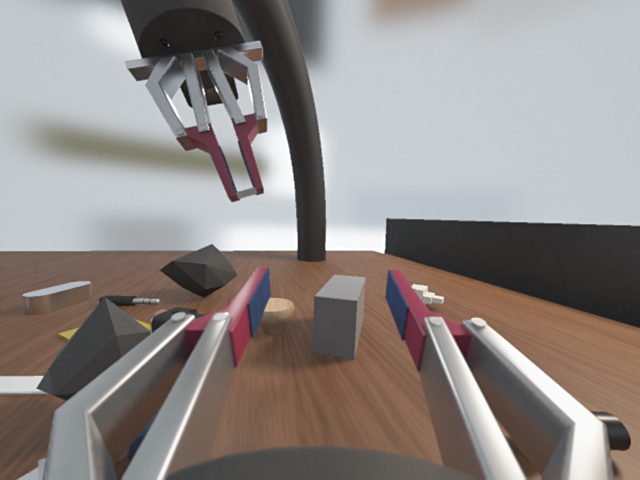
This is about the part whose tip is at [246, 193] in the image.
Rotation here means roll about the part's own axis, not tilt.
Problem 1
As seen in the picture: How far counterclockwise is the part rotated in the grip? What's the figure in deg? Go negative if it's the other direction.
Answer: 0
